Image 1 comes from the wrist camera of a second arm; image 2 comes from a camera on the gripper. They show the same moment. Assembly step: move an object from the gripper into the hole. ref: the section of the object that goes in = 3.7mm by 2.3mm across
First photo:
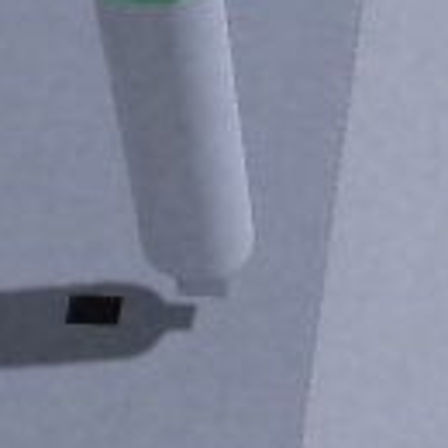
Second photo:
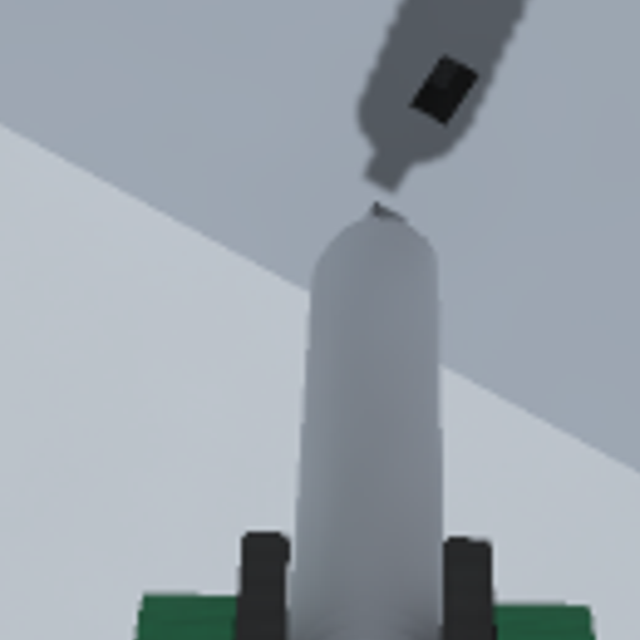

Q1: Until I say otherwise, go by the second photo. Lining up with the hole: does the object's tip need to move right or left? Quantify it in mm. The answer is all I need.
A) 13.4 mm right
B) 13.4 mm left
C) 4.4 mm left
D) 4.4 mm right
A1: D
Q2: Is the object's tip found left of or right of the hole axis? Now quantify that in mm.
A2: 4.4 mm left
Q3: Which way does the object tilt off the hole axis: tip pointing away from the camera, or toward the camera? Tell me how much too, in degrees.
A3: 1° toward
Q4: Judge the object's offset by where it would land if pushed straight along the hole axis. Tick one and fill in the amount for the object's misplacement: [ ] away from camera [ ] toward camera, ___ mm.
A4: Away from camera, 7.8 mm
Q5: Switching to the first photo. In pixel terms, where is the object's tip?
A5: [205, 284]
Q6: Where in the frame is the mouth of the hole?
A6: [94, 309]
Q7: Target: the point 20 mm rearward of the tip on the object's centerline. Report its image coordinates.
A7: [178, 122]
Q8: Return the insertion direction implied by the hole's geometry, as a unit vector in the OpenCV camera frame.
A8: [0.01, 0.61, 0.79]
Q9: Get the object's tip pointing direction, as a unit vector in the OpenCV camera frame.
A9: [0.00, 0.61, 0.79]
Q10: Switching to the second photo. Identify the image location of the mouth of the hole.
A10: [444, 89]
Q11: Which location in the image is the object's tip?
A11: [375, 231]
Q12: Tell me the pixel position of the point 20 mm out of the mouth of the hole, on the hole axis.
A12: [450, 239]
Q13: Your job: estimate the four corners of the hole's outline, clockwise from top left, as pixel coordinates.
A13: [443, 54], [479, 74], [445, 124], [410, 104]
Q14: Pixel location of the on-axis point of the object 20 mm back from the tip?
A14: [371, 401]
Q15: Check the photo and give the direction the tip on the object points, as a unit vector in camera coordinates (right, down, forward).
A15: [0.04, -0.33, 0.94]
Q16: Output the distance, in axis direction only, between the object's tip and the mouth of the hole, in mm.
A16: 3.9
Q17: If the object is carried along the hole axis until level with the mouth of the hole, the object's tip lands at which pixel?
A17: [375, 203]
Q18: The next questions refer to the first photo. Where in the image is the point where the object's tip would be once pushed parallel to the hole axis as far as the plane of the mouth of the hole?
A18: [210, 312]
